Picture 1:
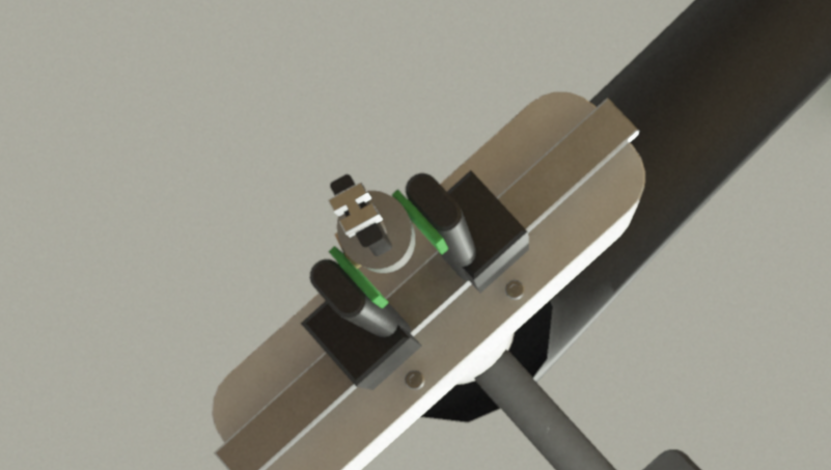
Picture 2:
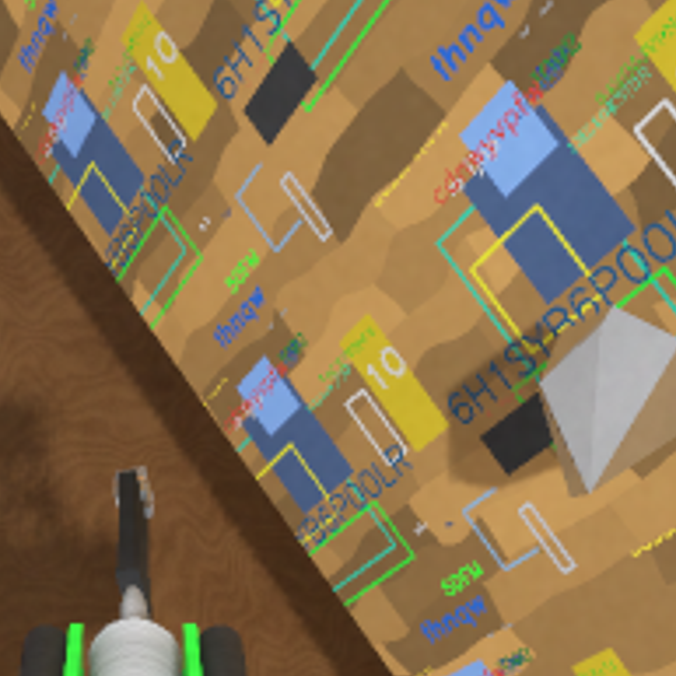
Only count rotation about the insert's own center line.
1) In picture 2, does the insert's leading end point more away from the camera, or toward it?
away
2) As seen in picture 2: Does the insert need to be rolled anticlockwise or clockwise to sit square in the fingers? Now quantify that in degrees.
clockwise, 14°
